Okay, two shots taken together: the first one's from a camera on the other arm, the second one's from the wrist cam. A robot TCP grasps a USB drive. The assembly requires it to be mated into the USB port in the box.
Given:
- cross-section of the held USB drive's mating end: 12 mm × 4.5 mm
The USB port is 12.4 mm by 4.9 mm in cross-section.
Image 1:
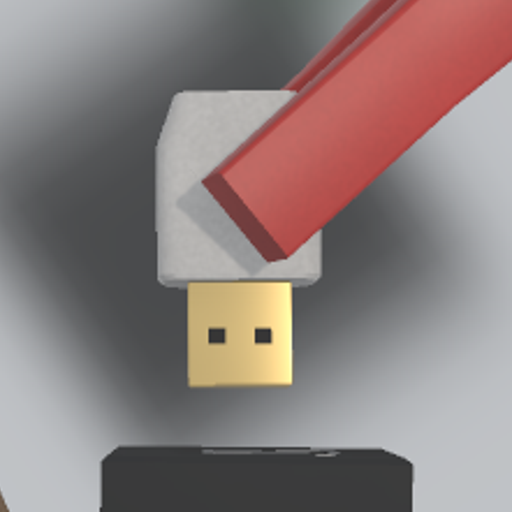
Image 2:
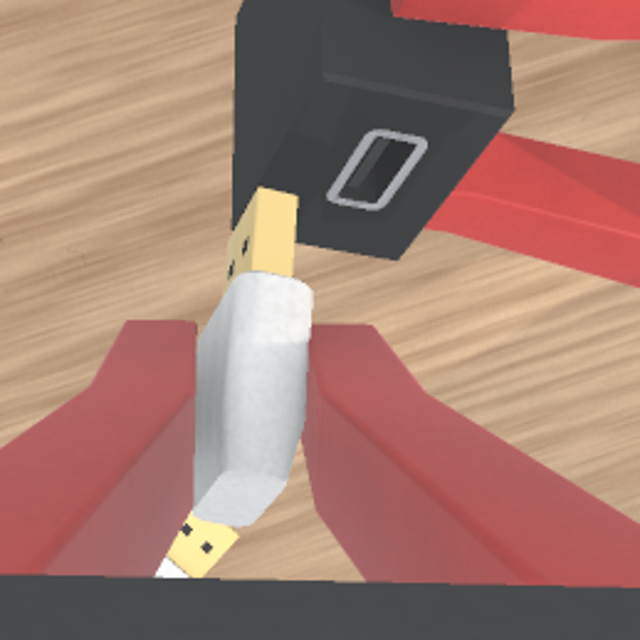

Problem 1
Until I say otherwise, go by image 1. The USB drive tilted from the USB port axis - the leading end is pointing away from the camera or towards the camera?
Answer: towards
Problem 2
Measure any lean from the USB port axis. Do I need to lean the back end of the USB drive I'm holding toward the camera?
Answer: Yes.
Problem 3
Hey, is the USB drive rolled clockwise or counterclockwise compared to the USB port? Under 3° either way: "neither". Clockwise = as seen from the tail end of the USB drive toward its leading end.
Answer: neither
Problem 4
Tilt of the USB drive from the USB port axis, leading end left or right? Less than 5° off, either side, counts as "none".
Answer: none
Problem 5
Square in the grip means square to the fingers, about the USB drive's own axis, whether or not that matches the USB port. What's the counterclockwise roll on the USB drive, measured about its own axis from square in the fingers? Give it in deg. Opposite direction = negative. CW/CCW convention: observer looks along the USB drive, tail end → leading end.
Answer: -14
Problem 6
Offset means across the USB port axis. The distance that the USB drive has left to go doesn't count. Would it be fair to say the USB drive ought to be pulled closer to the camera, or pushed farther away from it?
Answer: pulled
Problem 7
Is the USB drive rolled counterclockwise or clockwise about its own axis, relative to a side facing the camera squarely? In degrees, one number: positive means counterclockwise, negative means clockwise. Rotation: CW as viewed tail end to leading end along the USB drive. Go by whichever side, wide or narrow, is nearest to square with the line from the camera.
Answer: 2
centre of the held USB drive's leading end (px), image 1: (239, 387)
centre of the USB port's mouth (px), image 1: (270, 452)
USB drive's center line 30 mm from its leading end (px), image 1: (237, 125)
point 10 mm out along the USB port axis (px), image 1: (272, 359)
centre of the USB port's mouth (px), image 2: (376, 171)
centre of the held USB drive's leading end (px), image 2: (262, 218)
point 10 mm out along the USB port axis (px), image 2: (378, 247)
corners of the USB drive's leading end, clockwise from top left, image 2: (258, 185), (298, 194), (265, 249), (227, 241)
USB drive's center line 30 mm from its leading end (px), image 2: (240, 470)
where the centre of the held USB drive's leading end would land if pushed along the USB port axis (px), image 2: (262, 166)
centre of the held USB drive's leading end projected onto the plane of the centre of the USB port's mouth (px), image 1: (239, 446)
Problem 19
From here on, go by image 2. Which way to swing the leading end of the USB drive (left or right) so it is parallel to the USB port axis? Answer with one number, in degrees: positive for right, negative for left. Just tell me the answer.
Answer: -4
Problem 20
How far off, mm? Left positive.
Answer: 12.7 mm
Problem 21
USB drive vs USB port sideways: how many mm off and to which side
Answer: 12.7 mm, left
